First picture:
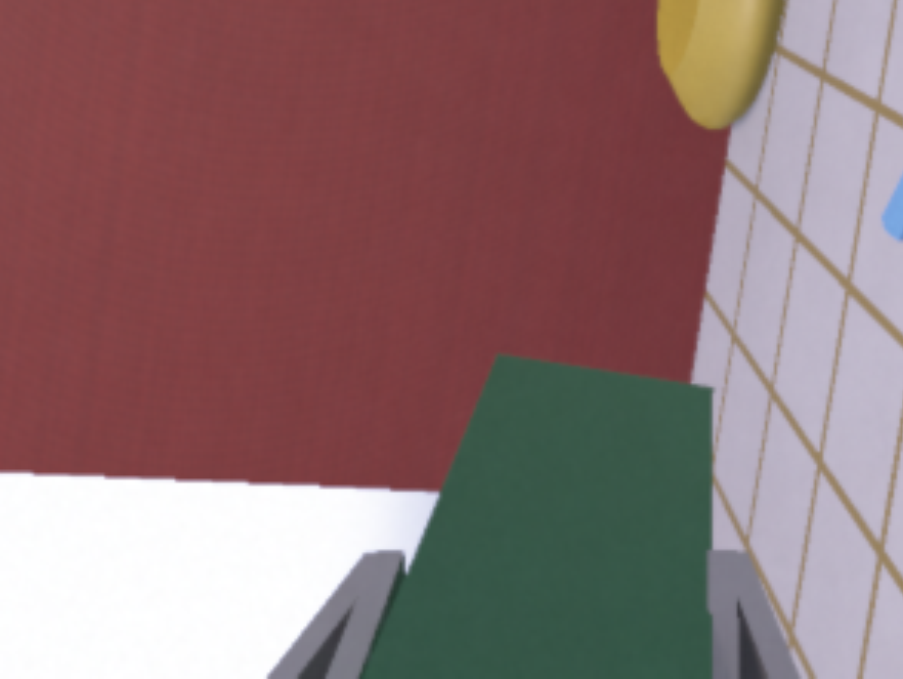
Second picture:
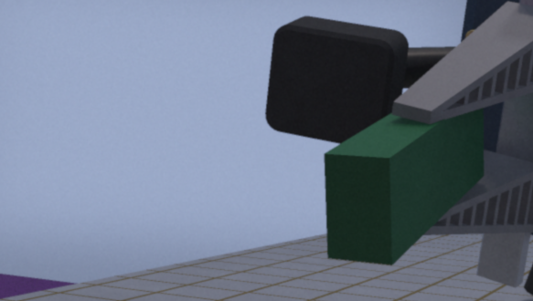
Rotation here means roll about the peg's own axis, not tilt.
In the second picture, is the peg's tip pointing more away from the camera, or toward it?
toward
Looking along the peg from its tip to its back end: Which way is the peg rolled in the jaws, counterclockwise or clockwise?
counterclockwise
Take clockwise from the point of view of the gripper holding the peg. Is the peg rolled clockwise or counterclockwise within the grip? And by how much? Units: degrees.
clockwise, 9°
